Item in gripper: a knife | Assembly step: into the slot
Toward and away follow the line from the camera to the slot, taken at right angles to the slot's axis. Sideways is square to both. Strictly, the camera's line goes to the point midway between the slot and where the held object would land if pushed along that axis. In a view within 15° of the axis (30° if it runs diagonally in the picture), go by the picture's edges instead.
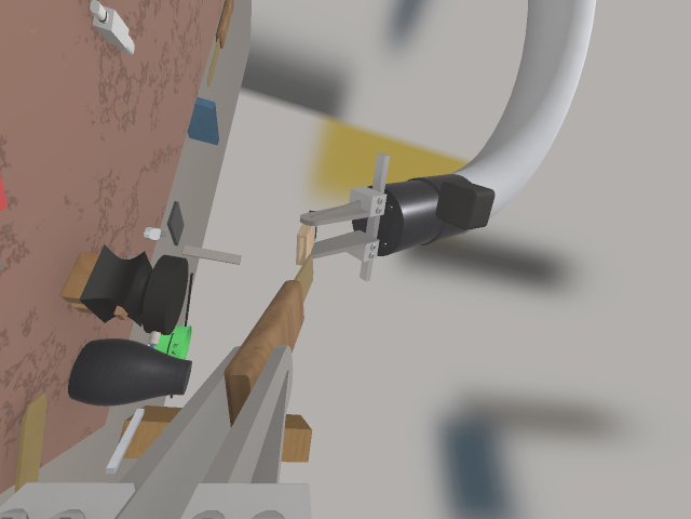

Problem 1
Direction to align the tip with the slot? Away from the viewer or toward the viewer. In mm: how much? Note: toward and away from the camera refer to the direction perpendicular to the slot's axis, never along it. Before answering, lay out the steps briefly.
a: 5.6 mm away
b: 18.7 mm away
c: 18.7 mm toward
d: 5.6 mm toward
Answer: Tip at [312, 264], slot at [301, 250]
Gap along the axis ≈ 3.0 mm
Pushed straight in, it lands at [313, 262]
Its miss has a component of 7.3 px away from the viewer
Scale that way ≈ 1.3 px/mm
Offset = 7.3 / 1.3 = 5.6 mm
Final answer: d
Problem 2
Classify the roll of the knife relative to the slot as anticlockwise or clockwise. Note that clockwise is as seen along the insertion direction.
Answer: anticlockwise
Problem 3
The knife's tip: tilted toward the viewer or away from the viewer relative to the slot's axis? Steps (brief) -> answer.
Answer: If it were straight, the knife would be seen about 28° from end-on
It's seen about 16° from end-on
Its tail end leans 28 - 16 = 12° toward the viewer, so its tip points away from the viewer
Final answer: away
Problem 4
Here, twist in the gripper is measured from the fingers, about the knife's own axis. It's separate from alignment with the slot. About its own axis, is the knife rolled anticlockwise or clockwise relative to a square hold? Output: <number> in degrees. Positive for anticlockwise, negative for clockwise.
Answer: 0
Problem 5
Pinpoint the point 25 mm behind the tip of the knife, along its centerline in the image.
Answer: [307, 275]
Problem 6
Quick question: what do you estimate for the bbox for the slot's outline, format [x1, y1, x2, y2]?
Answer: [298, 237, 304, 263]
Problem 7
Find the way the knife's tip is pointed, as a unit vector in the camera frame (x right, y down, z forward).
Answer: [0.03, -0.24, 0.97]
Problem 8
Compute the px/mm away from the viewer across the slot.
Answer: 1.3
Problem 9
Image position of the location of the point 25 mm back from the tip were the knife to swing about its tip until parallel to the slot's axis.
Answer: [306, 283]
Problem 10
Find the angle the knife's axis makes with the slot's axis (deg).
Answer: 12
